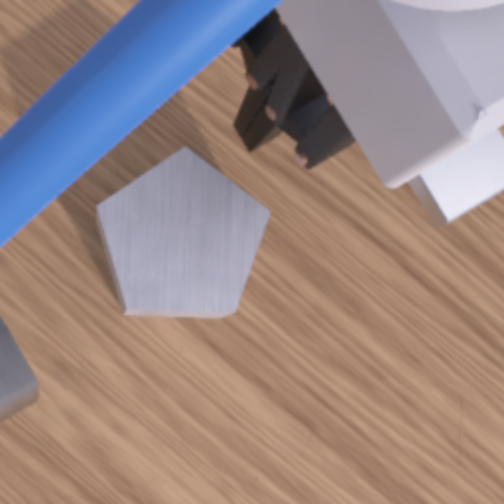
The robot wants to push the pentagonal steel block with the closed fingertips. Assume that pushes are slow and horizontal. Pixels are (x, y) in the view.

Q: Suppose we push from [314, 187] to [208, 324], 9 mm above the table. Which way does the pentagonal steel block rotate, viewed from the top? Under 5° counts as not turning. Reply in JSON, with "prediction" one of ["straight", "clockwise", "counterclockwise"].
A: {"prediction": "clockwise"}
